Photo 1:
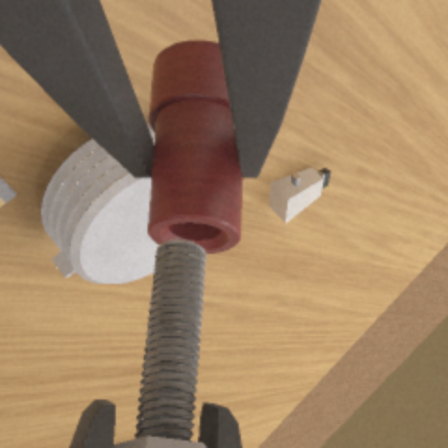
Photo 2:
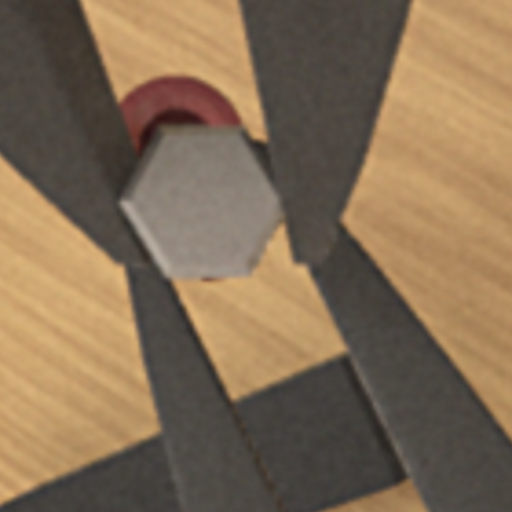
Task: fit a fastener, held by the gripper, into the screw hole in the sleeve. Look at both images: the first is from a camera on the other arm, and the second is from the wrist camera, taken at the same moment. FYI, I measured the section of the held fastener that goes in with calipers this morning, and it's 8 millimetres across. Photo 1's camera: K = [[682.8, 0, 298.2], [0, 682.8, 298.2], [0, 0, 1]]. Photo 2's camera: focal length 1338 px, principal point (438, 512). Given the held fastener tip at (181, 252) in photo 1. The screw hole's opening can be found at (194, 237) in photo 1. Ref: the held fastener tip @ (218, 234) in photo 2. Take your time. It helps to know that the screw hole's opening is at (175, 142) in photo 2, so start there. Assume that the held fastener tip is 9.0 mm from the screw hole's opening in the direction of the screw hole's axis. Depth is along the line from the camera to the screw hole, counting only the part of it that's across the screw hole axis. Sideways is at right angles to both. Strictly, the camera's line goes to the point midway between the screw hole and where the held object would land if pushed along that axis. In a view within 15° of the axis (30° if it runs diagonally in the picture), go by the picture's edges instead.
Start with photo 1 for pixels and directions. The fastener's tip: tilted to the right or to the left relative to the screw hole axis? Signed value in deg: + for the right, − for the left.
1

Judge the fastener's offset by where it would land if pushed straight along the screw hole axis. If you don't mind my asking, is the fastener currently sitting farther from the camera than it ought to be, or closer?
closer

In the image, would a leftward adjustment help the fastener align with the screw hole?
No

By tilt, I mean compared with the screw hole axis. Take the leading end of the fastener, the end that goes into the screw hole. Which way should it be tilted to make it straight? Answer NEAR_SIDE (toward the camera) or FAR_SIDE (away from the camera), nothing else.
NEAR_SIDE

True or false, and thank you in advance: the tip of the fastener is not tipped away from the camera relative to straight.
False
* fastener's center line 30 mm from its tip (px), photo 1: (163, 440)
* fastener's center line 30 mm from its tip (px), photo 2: (209, 210)
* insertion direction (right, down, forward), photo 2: [-0.07, 0.02, 1.00]
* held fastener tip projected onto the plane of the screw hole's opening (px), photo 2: (225, 251)
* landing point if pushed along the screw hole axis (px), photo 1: (184, 200)
